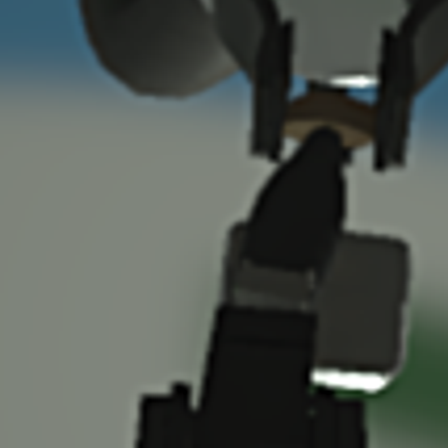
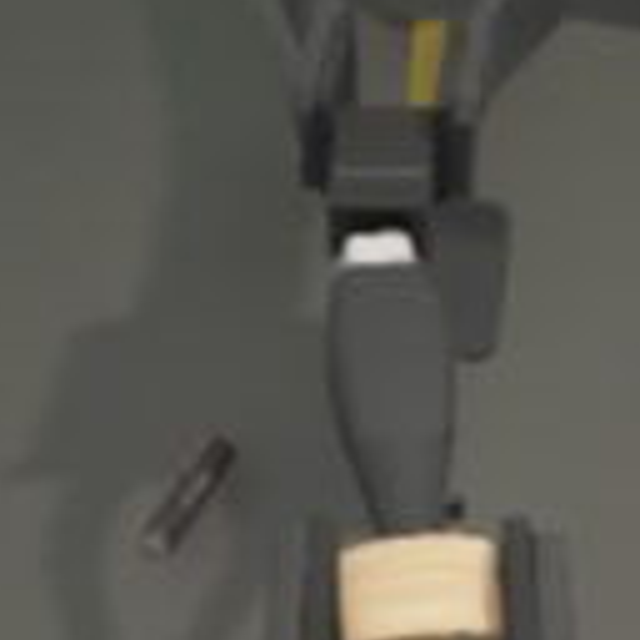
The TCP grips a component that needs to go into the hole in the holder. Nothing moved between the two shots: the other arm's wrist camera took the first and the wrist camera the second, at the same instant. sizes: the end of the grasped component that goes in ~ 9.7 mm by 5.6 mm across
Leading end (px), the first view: [268, 310]
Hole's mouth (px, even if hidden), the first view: [265, 331]
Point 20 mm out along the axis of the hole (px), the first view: [278, 238]
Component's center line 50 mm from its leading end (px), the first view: [330, 121]
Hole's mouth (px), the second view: [378, 232]
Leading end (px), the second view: [377, 253]
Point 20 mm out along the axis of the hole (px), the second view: [370, 343]
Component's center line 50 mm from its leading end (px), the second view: [419, 596]
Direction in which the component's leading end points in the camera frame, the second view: [-0.16, -0.77, 0.62]
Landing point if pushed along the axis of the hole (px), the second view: [378, 232]
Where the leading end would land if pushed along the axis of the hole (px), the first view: [265, 331]
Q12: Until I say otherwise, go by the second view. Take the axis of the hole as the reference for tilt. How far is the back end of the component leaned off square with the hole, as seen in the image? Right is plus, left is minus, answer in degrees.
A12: 6.8°
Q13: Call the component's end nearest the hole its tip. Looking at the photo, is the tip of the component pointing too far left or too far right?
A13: It's pointing too far left.
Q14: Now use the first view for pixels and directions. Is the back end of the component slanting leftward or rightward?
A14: It slants rightward.
